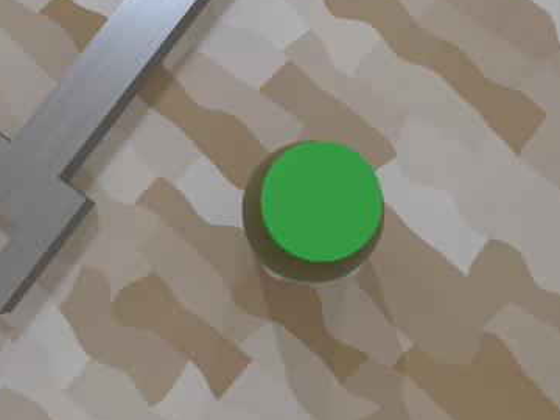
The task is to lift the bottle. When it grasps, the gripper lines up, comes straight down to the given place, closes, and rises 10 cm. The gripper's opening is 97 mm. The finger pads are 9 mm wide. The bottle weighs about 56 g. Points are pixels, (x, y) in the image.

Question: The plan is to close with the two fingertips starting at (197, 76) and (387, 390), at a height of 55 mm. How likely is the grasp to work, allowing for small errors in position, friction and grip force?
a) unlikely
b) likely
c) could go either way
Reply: c
